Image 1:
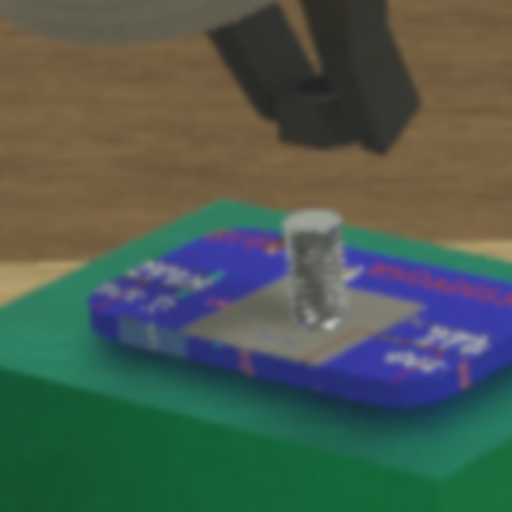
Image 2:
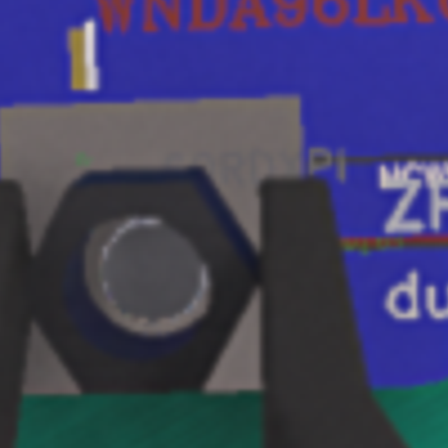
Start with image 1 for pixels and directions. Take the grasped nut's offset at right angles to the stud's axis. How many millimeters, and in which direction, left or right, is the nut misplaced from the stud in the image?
4.0 mm, right

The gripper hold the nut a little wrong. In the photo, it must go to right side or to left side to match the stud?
Left side

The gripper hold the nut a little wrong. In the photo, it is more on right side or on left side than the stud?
Right side

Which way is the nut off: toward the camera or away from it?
Away from the camera, 1.2 mm.

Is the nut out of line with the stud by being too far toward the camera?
No
